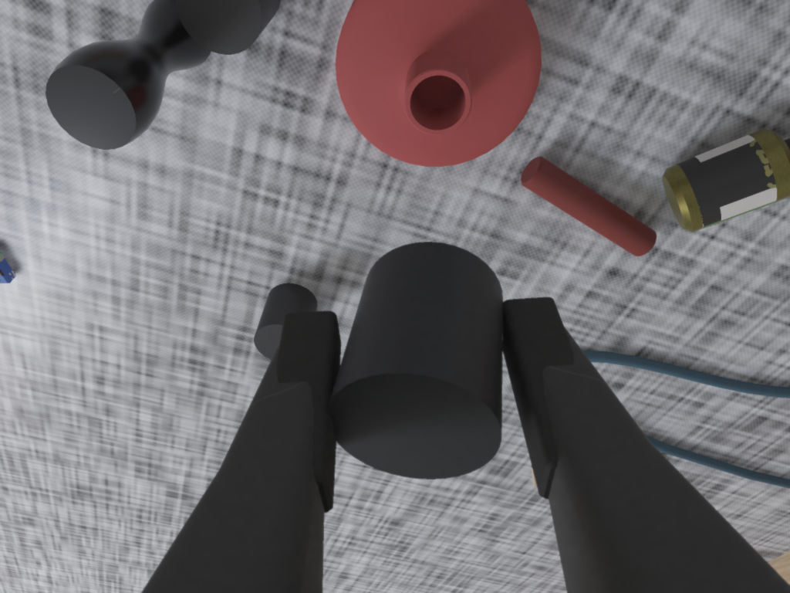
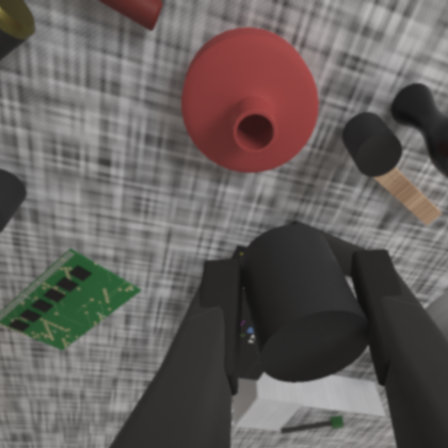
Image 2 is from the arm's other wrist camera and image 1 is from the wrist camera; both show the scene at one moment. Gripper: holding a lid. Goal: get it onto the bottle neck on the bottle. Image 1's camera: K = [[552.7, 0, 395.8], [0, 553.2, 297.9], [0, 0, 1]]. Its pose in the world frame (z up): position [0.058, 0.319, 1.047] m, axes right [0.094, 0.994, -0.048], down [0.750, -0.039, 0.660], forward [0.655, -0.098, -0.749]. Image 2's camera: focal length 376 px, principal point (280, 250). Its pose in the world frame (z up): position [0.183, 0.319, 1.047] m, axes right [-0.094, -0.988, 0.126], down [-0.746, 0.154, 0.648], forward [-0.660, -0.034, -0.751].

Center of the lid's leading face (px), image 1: (432, 297)
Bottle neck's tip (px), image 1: (437, 103)
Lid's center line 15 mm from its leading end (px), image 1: (422, 364)
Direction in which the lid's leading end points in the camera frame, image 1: [0.15, -0.66, 0.74]
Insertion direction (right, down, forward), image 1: [0.05, -0.66, 0.75]
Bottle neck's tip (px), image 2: (255, 132)
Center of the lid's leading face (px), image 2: (285, 261)
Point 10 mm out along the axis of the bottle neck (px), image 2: (257, 143)
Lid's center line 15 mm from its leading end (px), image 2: (300, 305)
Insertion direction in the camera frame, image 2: [-0.13, -0.65, 0.75]
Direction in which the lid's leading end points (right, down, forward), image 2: [-0.23, -0.63, 0.74]
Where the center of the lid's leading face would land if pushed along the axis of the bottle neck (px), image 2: (258, 130)
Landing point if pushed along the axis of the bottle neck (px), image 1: (432, 105)
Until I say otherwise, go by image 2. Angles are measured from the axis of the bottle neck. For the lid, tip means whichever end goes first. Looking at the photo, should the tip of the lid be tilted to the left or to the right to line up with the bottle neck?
To the right.
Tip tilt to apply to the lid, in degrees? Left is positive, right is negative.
-6°
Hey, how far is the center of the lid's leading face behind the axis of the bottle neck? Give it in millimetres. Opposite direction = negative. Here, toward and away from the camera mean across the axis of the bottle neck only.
-0.4
